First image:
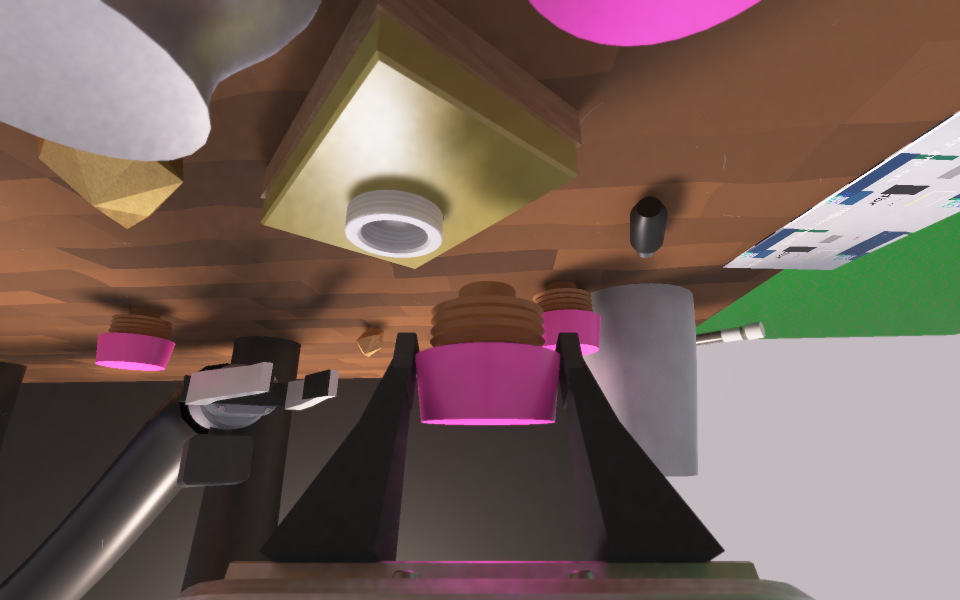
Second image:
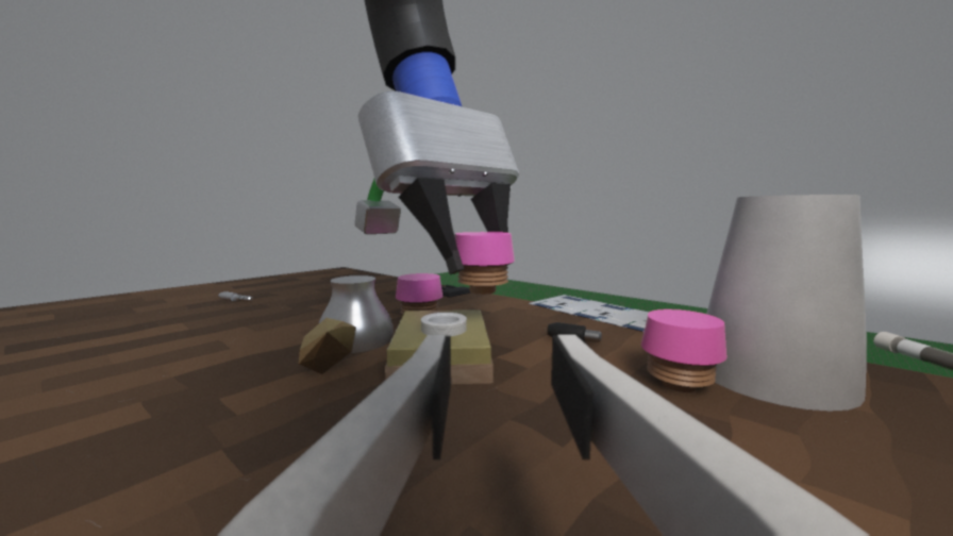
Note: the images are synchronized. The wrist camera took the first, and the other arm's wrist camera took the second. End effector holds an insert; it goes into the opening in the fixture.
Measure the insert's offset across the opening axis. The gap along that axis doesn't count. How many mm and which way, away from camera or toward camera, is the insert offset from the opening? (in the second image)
15.3 mm away from the camera.
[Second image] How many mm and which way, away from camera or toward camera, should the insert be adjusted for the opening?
15.3 mm toward the camera.
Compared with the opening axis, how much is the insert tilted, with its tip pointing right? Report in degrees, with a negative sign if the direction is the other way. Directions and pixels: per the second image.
0
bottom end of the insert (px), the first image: (487, 290)
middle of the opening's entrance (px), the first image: (394, 238)
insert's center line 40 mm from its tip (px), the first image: (487, 406)
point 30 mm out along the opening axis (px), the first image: (388, 320)
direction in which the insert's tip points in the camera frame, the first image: [0.00, -0.95, 0.32]
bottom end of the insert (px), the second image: (482, 291)
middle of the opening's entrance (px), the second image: (443, 318)
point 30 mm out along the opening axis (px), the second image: (443, 278)
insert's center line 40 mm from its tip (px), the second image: (483, 240)
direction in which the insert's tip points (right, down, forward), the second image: [0.00, 0.99, 0.15]
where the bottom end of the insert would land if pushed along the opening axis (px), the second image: (482, 312)
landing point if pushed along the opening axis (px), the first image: (486, 248)
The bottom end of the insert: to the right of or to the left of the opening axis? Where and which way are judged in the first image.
right
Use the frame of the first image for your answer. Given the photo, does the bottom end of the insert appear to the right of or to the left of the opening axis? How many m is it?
right, 0.0330 m
